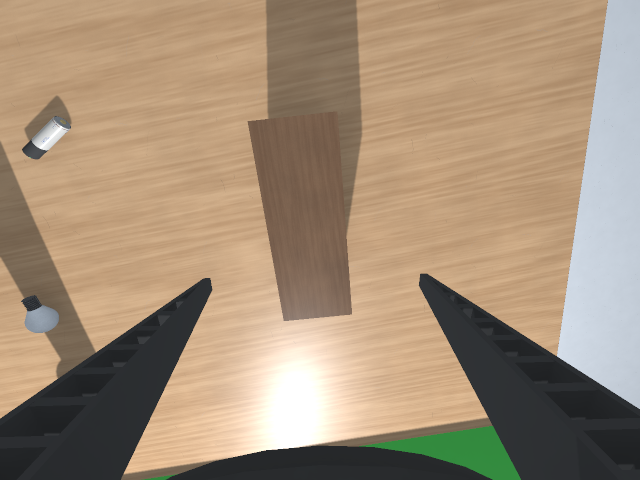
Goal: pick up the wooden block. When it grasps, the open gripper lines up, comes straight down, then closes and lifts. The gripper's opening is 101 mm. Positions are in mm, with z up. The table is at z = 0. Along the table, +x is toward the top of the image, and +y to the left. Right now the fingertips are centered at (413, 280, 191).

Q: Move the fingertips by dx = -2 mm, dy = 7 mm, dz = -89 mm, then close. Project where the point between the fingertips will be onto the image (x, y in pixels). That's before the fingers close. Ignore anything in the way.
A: (305, 226)

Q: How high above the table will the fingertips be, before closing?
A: 103 mm

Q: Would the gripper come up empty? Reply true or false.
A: true
